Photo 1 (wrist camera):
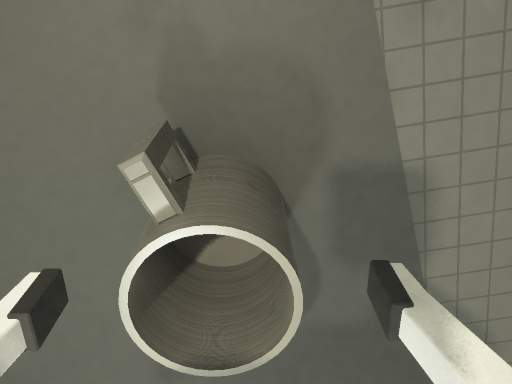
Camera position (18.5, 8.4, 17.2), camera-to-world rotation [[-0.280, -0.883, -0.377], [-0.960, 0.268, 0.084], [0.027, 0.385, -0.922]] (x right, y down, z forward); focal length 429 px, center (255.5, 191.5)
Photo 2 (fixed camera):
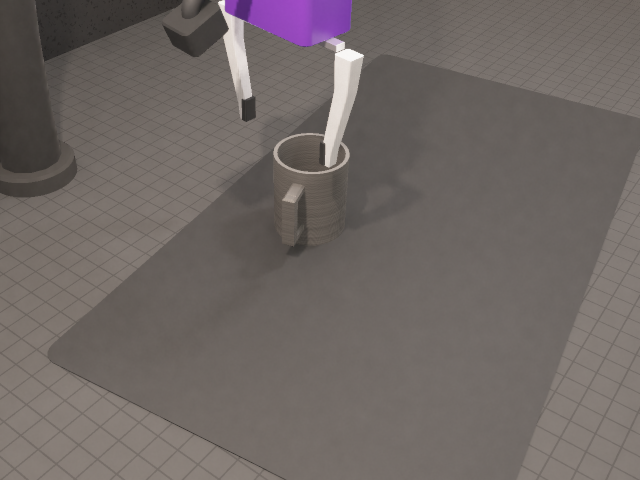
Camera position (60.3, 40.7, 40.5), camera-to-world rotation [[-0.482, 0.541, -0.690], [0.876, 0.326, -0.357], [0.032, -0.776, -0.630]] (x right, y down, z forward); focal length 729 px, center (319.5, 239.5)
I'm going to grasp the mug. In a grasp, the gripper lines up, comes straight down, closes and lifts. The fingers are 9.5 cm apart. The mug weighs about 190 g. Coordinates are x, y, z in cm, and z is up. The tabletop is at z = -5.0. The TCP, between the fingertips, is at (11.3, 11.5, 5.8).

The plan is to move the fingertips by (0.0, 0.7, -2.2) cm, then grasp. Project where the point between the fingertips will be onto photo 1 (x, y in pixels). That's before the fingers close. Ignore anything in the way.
(202, 251)

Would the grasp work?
No.

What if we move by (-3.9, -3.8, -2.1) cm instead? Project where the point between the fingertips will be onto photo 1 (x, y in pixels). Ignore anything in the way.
(345, 305)

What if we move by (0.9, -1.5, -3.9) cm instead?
(252, 195)

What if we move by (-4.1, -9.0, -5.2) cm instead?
(447, 237)

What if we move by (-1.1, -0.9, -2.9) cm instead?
(252, 255)
